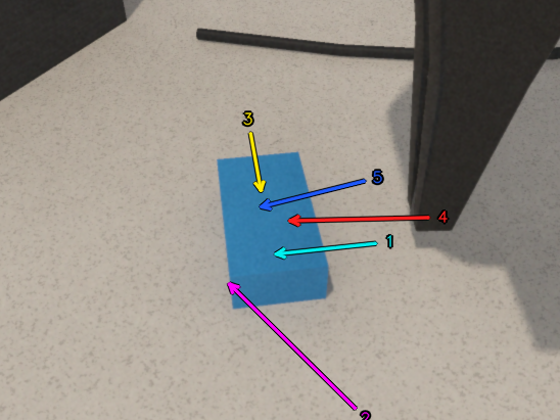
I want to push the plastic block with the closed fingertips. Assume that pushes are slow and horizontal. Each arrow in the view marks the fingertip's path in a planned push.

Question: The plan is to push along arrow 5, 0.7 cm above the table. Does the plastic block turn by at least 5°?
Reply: Yes
